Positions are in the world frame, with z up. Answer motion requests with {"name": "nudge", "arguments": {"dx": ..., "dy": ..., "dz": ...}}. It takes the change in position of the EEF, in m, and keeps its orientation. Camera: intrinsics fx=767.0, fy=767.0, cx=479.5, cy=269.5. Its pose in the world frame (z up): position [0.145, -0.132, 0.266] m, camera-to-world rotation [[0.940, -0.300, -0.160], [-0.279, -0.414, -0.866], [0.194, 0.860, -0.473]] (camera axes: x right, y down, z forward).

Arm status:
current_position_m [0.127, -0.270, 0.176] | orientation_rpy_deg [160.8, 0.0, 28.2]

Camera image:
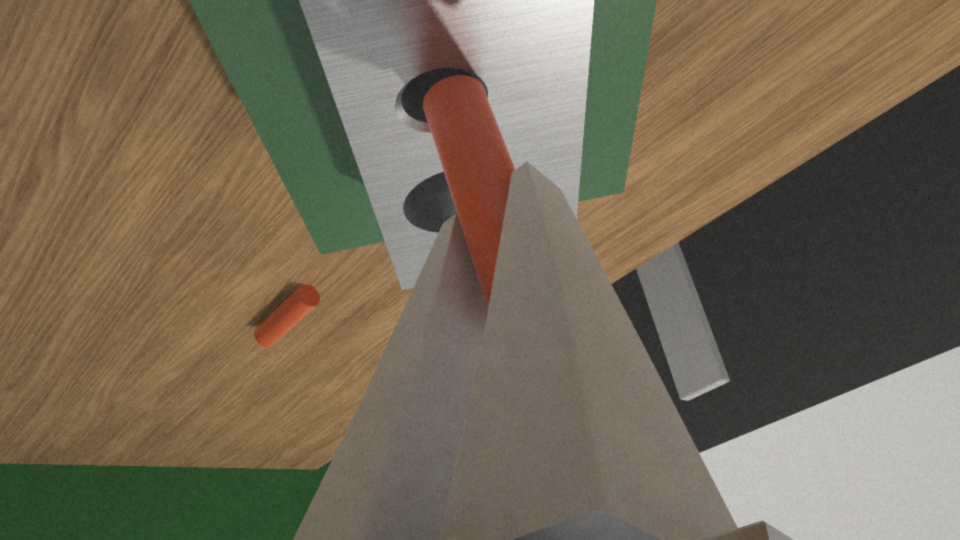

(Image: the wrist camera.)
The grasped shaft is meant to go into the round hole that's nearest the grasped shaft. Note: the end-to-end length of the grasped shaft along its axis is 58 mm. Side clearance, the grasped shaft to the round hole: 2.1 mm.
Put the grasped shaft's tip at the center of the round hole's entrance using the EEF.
{"name": "nudge", "arguments": {"dx": -0.003, "dy": -0.002, "dz": -0.002}}
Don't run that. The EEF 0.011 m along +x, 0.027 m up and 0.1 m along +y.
{"name": "nudge", "arguments": {"dx": 0.011, "dy": 0.100, "dz": 0.027}}
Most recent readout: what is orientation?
[160.8, 0.0, 28.2]
